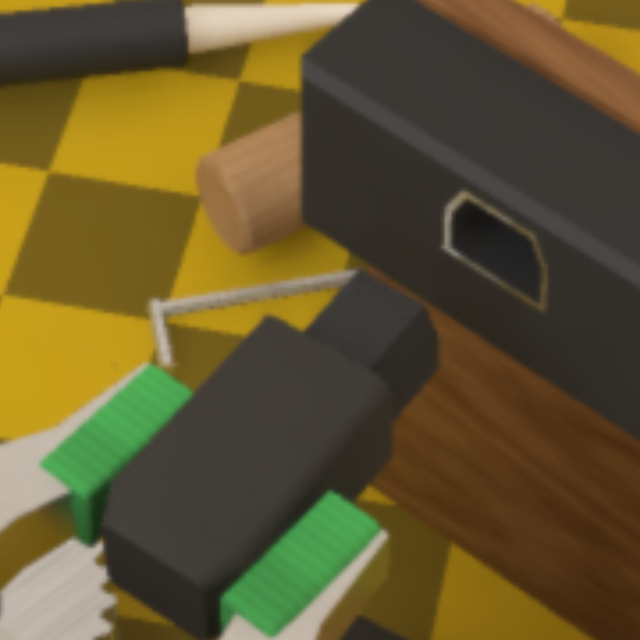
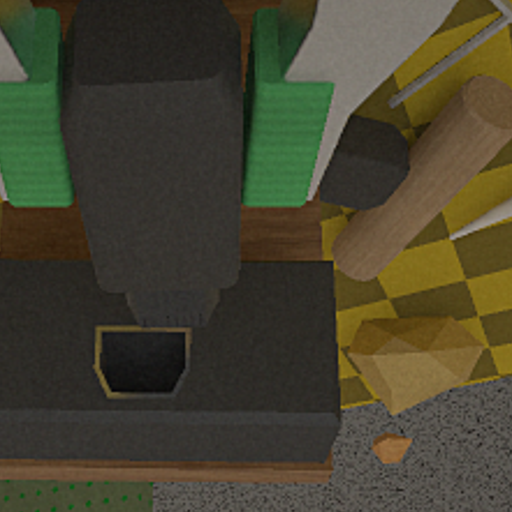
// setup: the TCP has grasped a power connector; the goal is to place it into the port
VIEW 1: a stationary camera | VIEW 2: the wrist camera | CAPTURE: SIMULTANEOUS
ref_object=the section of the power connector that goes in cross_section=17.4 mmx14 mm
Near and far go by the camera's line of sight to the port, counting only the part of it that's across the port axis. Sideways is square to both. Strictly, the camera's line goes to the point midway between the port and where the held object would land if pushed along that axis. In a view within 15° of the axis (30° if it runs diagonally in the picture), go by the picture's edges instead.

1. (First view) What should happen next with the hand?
Tilt the power connector's rear end 3° left, pivoting on its tip. Move the power connector 3.9 mm right and 7.1 mm to the near side. Then push it straight in.
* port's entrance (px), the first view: (496, 246)
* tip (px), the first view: (393, 314)
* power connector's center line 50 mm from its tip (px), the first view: (186, 547)
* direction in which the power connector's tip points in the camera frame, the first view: [0.56, -0.55, 0.62]
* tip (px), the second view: (173, 296)
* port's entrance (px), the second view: (142, 361)
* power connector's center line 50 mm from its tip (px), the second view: (151, 82)
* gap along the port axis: 17.2 mm
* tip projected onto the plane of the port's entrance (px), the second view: (173, 341)
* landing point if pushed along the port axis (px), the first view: (462, 245)
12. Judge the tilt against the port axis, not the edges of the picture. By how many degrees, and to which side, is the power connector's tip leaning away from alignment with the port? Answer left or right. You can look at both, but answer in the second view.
3 degrees, right
